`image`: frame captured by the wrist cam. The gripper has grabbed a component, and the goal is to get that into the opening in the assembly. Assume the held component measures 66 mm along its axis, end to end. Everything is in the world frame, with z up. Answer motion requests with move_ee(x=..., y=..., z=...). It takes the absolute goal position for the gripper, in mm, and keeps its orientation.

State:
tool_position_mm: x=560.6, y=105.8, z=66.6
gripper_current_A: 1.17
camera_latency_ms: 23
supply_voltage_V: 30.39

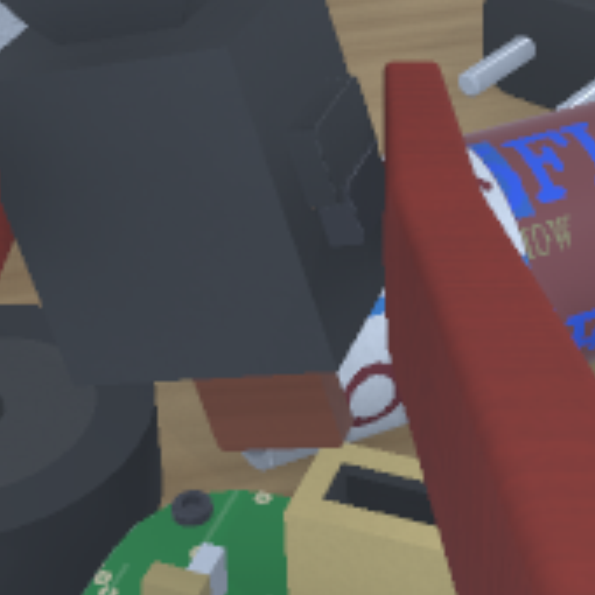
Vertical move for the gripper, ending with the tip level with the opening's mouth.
move_ee(x=560.6, y=105.8, z=59.3)
